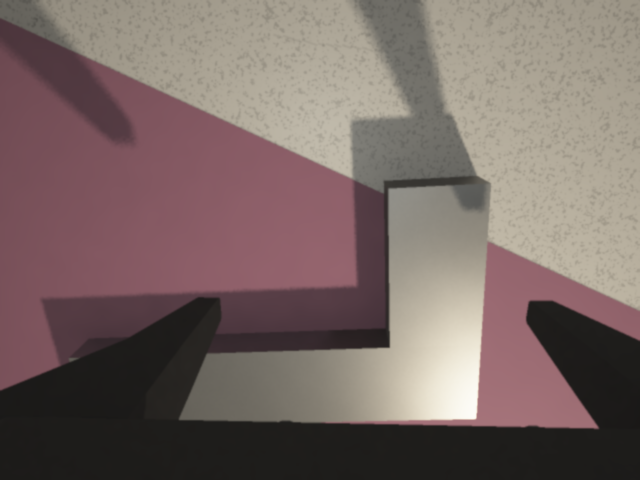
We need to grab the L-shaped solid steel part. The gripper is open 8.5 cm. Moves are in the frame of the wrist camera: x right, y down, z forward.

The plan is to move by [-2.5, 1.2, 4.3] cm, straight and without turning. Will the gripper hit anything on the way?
Yes.

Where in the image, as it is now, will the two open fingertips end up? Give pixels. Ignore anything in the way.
[181, 321] and [405, 324]

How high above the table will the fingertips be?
-0.4 cm
